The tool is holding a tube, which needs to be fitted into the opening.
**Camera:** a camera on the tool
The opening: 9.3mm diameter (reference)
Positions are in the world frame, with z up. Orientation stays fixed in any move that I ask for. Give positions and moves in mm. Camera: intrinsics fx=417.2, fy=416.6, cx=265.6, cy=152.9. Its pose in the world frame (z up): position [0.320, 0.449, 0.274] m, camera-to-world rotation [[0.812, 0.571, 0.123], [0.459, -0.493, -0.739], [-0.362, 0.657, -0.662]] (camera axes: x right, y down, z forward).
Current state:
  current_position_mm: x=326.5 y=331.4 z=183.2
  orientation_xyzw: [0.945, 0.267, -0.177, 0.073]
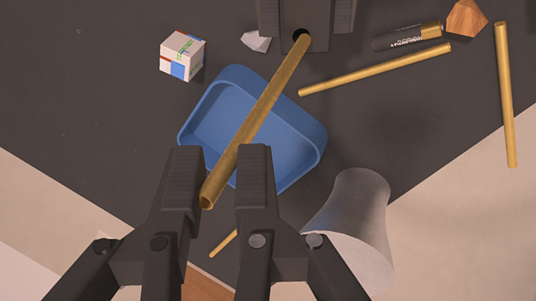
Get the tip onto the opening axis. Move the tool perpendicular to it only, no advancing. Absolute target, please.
x=325.2 y=330.5 z=183.8

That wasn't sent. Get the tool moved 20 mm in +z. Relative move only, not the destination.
x=0.0 y=0.0 z=20.0
